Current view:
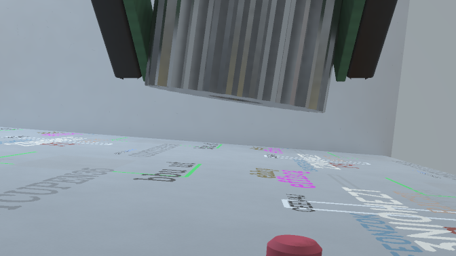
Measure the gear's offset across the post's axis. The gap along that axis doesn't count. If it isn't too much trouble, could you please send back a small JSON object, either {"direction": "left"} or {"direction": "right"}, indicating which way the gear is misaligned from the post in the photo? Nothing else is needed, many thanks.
{"direction": "left"}

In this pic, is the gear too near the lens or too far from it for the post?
Too far

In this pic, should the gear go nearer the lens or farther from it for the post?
Nearer

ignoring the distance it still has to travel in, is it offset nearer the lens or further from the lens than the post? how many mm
further from the lens, 6 mm

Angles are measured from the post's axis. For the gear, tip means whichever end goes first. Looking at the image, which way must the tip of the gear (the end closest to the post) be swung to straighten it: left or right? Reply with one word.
right

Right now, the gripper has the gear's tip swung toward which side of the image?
Left

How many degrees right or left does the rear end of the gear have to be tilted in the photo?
4° left.
